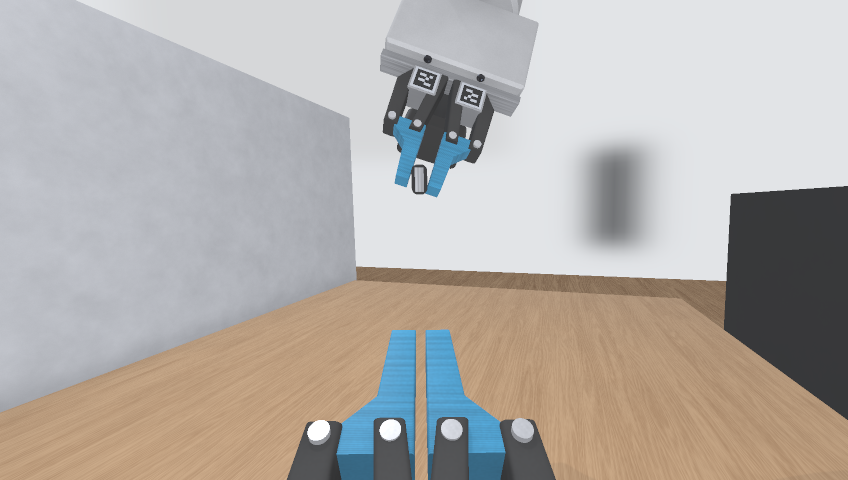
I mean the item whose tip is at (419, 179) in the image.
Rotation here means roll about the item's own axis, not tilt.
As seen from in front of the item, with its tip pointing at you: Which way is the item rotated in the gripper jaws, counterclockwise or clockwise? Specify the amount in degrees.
19° counterclockwise
